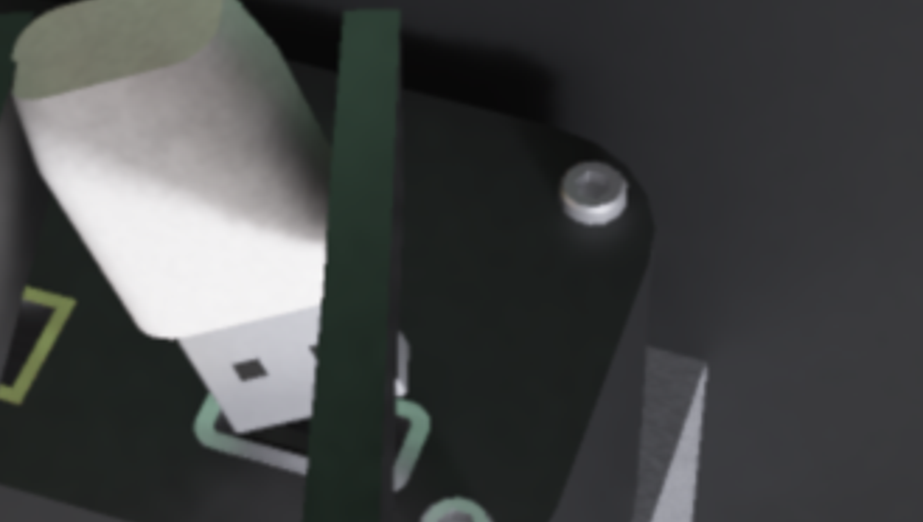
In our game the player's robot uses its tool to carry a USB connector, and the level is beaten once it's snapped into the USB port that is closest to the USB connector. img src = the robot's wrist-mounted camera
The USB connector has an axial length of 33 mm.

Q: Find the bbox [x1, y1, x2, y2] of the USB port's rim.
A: [209, 370, 414, 481]

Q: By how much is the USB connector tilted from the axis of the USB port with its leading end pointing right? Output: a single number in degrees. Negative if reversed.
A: 18

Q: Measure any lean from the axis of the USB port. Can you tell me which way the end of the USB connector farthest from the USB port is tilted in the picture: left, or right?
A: Left

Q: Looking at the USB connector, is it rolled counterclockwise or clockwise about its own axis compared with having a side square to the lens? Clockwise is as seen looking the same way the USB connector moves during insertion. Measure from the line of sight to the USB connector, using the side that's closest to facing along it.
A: Clockwise

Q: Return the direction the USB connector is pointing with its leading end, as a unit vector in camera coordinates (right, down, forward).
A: [0.32, 0.70, 0.64]

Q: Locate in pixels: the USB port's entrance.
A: (312, 425)

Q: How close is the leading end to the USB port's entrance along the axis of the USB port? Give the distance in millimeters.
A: 3.9 mm

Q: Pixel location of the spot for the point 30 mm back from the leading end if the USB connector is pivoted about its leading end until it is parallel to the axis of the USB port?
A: (297, 86)

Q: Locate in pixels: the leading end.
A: (322, 390)

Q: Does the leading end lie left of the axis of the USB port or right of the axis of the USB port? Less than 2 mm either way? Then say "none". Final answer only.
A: none

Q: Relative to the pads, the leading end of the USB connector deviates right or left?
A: Right

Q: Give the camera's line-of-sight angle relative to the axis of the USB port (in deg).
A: 35 degrees

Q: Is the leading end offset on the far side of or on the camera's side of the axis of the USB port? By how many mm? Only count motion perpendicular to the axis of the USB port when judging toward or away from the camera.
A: 0.0 mm

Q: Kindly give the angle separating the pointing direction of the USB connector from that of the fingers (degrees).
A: 76 degrees

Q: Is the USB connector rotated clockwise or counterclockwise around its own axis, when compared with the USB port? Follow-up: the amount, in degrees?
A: Counterclockwise, 19 degrees

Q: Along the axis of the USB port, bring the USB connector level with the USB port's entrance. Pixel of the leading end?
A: (325, 423)

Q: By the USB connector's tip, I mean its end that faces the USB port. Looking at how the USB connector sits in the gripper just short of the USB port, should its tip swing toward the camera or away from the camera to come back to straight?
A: Its tip should swing 8° away from the camera.

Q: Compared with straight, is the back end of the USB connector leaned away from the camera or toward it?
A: Away from the camera
